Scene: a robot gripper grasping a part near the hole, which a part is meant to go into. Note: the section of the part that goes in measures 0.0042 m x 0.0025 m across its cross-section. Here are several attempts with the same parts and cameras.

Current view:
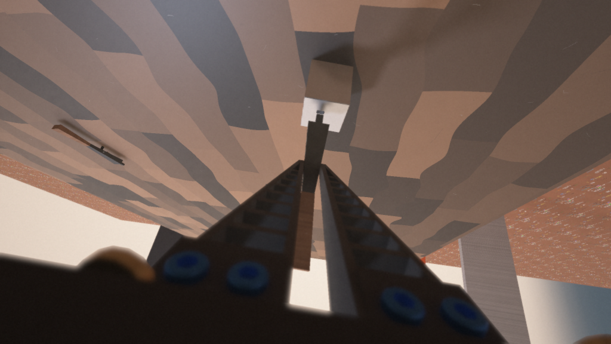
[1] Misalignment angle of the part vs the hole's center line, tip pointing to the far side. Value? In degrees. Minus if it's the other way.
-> 0
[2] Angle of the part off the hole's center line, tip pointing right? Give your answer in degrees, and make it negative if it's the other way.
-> 0
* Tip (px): [319, 115]

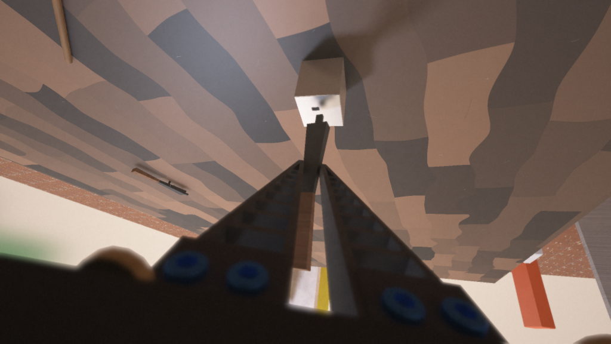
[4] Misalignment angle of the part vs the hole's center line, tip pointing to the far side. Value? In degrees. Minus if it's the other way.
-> -1
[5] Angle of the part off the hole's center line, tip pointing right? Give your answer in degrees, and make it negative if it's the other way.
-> +1
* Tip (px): [320, 115]

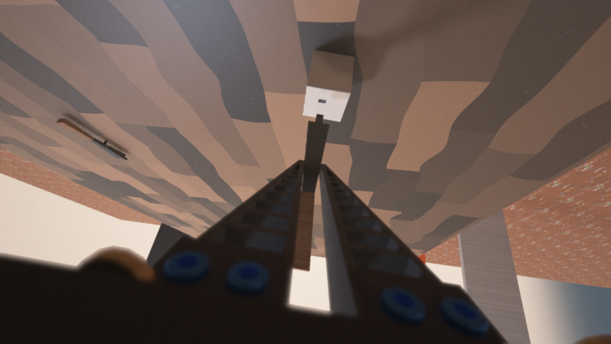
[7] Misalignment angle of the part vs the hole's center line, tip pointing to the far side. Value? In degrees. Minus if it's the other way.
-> 0
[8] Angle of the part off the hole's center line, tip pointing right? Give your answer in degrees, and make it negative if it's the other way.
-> 0
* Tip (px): [319, 115]

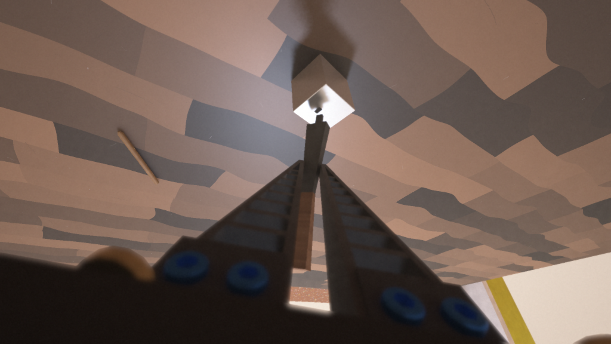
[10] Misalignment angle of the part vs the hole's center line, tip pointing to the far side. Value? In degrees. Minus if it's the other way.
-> -7
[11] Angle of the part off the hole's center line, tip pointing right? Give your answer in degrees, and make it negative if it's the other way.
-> +14
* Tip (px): [319, 115]

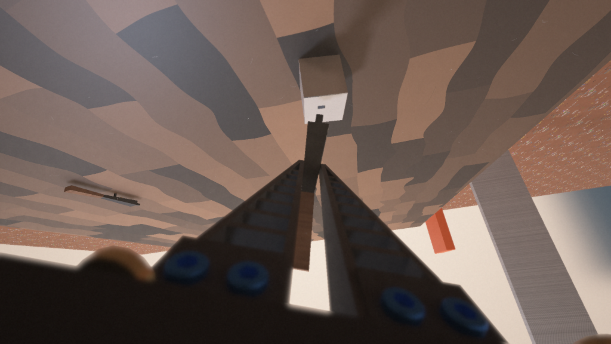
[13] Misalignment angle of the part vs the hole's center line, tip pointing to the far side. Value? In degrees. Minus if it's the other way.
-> +6
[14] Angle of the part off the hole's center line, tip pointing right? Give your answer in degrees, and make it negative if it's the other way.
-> +14
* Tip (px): [319, 115]
